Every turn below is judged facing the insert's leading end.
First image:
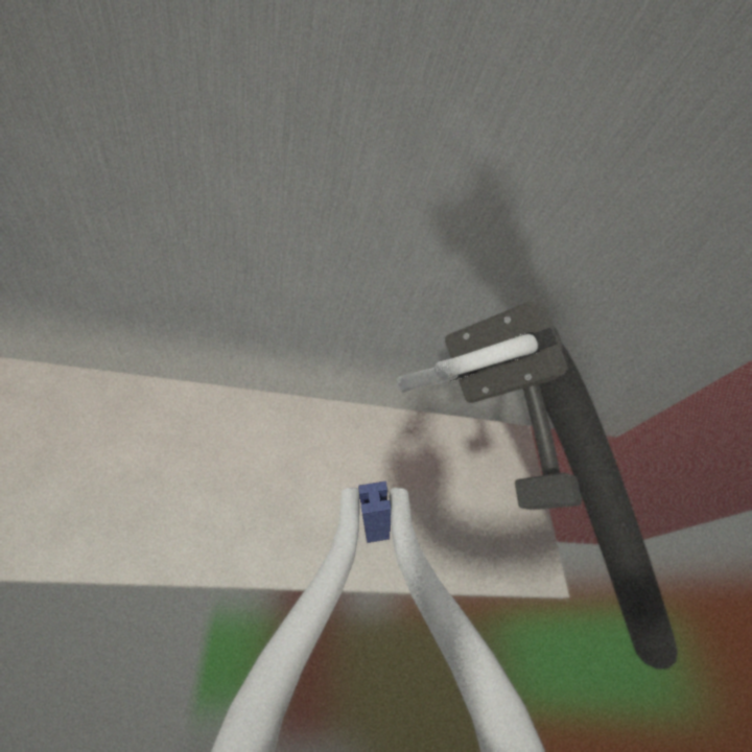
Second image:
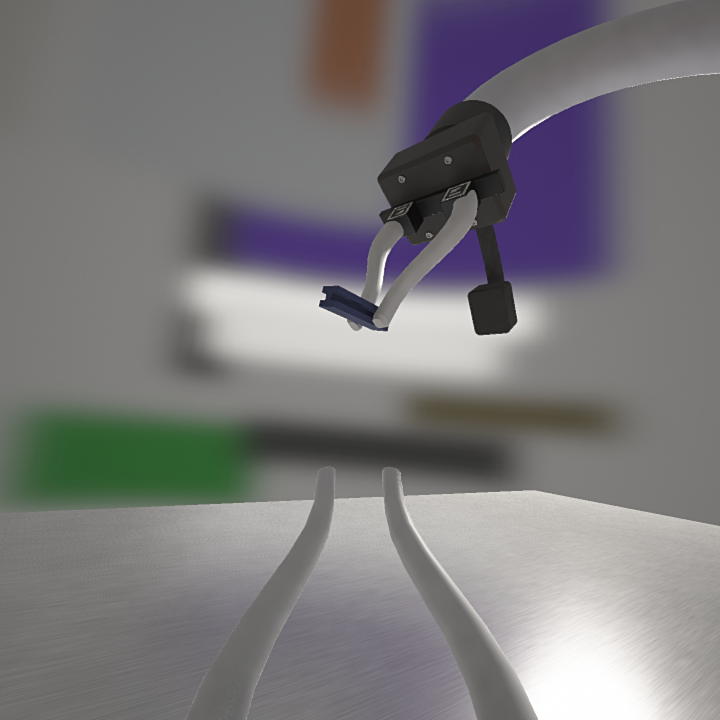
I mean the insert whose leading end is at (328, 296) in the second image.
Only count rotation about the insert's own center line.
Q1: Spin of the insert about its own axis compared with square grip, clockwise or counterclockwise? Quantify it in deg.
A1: clockwise, 8.7°
